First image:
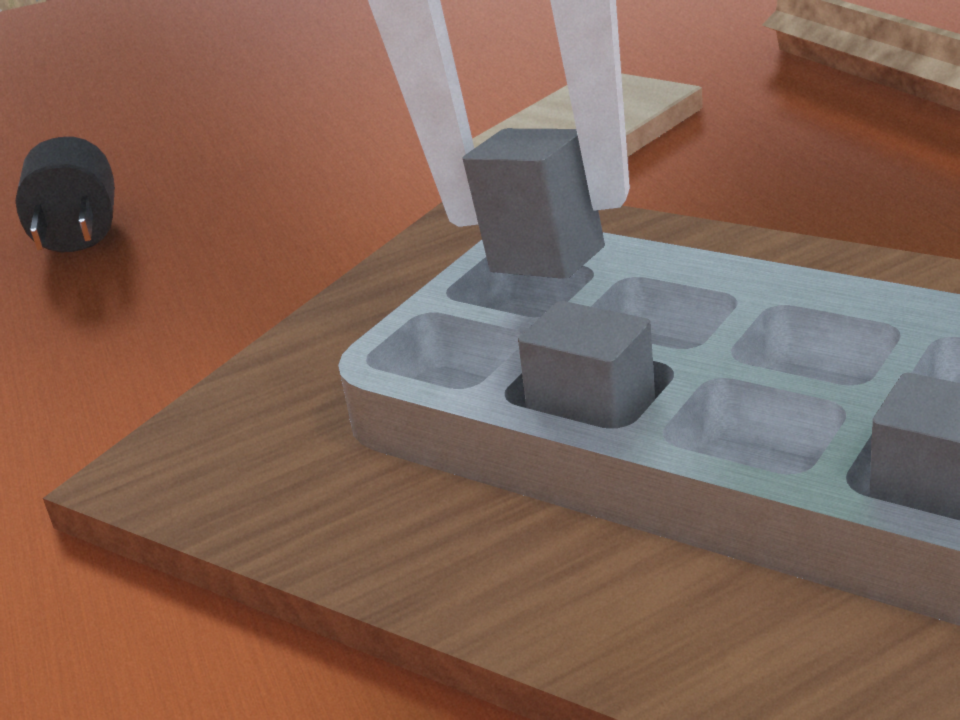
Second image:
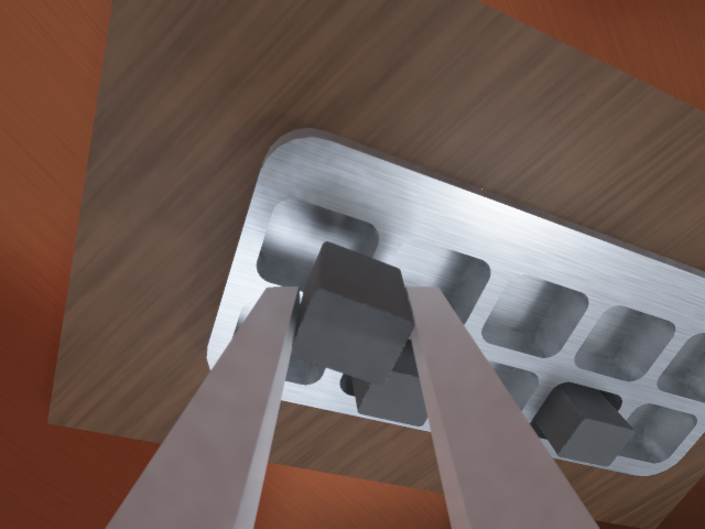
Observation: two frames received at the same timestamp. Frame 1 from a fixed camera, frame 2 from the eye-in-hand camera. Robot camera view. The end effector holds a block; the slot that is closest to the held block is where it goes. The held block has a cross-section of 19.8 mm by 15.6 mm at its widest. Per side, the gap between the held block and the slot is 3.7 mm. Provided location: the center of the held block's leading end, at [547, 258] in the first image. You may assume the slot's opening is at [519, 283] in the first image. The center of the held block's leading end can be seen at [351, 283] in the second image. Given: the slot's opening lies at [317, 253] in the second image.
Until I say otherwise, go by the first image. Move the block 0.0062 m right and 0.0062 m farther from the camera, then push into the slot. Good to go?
No. That move goes the wrong way. Swing the block's tail end 6° right and 4° closer to the camera, pivoting on its leading end. Shift the block 0.0062 m left and 0.0062 m farther from the camera. Then slide it straight in.

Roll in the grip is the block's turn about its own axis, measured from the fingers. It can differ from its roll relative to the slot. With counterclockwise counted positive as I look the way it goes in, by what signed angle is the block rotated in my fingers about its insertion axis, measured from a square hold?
-22°

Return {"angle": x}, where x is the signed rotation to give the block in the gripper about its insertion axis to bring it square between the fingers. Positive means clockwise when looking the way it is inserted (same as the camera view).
{"angle": -22}
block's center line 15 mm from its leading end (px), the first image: [532, 191]
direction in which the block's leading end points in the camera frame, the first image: [0.22, 0.86, 0.46]
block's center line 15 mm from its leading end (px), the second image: [351, 313]
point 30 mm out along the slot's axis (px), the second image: [324, 315]
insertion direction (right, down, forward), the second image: [-0.11, -0.42, 0.90]
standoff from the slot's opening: 0.0083 m
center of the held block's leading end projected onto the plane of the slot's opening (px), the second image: [347, 268]
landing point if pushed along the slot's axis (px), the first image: [551, 293]
